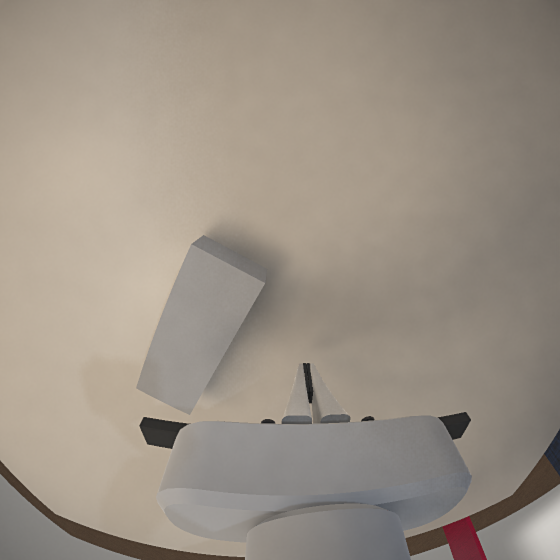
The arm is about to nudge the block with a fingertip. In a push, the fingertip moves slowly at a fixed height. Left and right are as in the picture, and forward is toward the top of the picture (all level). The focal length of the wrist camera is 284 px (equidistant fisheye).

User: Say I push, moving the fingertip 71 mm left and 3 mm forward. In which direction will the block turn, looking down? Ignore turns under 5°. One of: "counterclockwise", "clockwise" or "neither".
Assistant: clockwise

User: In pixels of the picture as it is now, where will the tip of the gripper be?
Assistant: (168, 359)

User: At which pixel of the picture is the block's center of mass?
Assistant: (193, 335)

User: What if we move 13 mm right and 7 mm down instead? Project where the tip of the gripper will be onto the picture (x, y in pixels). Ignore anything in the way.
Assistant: (330, 360)

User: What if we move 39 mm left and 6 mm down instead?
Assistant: (229, 360)

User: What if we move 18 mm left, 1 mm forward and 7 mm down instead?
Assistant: (269, 358)

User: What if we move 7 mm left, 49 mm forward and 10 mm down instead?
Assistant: (293, 269)
